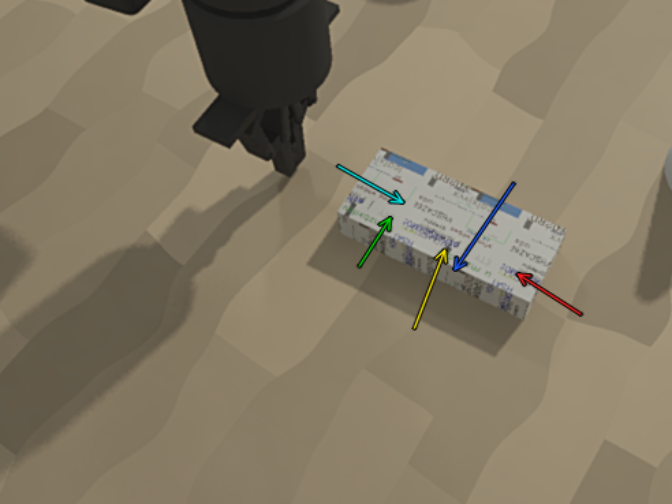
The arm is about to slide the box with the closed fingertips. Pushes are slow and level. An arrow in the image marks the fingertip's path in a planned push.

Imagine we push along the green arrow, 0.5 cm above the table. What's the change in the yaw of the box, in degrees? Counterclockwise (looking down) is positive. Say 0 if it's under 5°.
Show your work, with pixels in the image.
The push goes from [359, 266] to [390, 218].
In the image, it goes mostly up.
The center of mass is at [450, 231]. Projected to the push's height, it's at [449, 237].
The push's line passes left of the center of mass.
Pushing up, left of the center of mass, turns it clockwise.
Answer: -23
